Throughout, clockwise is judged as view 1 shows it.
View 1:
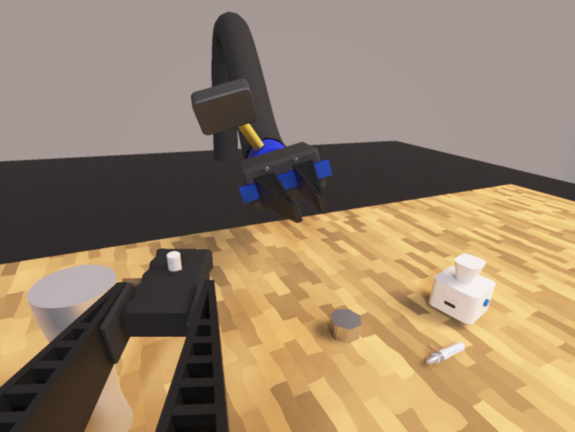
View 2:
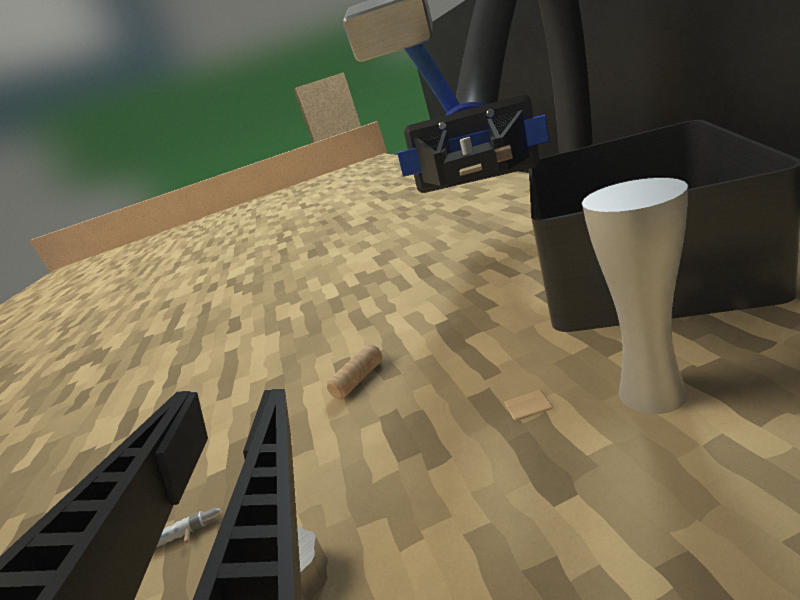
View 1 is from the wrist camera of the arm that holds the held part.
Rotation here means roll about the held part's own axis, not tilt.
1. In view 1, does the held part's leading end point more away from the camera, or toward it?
Away
